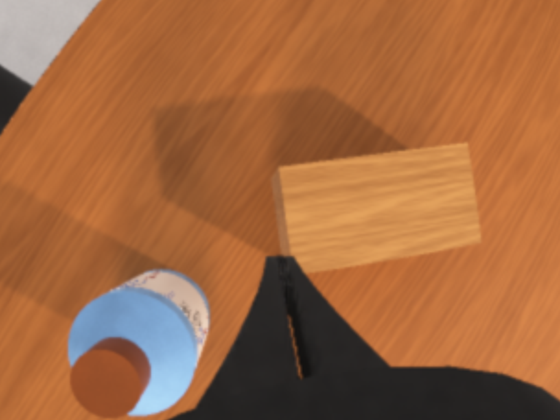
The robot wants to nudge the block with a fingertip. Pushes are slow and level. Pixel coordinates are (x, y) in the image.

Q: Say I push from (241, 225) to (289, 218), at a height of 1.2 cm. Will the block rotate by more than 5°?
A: No.

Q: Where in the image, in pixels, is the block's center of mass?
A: (368, 208)

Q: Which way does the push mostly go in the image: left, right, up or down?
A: right
